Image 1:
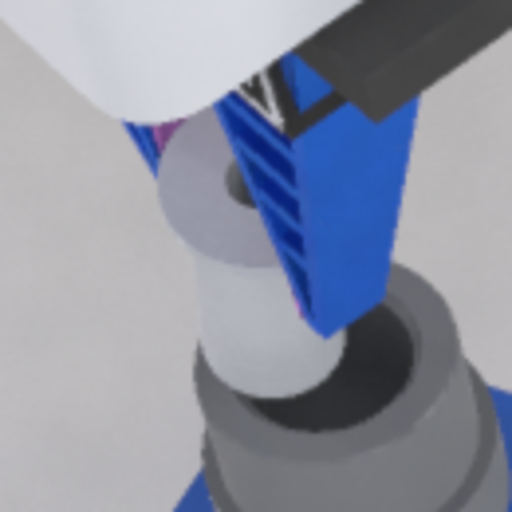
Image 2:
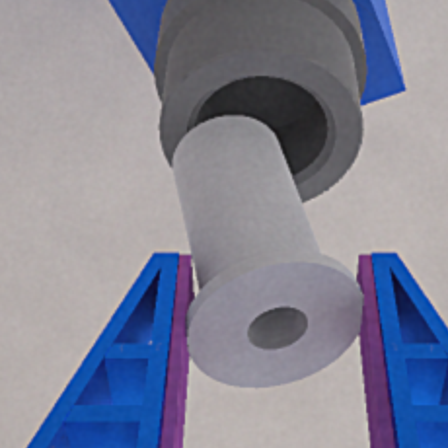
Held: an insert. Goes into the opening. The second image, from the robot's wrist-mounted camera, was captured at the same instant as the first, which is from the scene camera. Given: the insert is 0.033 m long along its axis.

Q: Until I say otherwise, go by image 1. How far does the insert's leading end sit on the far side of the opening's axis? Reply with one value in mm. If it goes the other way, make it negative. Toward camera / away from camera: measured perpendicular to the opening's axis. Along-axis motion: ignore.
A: 3
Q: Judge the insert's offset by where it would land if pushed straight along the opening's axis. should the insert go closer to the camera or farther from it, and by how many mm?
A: closer to the camera, 3 mm
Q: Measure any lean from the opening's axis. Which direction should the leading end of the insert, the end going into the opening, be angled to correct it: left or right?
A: right
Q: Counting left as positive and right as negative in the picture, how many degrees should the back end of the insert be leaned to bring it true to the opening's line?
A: 6°
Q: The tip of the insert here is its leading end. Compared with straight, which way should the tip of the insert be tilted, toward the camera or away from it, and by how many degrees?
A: Toward the camera, 10°
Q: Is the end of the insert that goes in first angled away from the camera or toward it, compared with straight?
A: away
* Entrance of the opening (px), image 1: (324, 355)
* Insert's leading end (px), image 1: (272, 334)
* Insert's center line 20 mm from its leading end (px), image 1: (265, 242)
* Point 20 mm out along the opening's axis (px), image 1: (293, 242)
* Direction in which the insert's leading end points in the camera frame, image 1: [0.11, 0.57, 0.81]
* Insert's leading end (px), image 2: (226, 160)
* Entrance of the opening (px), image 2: (261, 136)
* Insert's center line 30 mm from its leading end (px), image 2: (271, 309)
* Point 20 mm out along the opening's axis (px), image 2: (262, 230)
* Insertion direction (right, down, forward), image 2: [-0.01, -0.64, 0.76]
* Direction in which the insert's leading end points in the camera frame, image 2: [-0.21, -0.62, 0.76]
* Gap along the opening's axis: 2 mm
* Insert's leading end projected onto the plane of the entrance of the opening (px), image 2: (227, 153)
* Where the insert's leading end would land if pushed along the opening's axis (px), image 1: (275, 344)
